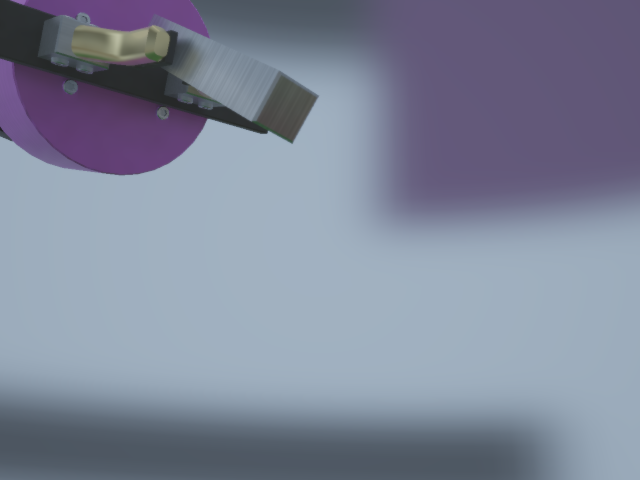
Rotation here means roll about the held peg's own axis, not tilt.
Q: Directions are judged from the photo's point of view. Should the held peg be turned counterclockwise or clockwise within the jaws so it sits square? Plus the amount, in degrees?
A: 11 degrees counterclockwise

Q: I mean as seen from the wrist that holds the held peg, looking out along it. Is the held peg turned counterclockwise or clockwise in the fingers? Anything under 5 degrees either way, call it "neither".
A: counterclockwise

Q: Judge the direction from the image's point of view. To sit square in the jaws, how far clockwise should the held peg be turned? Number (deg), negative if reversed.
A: -11
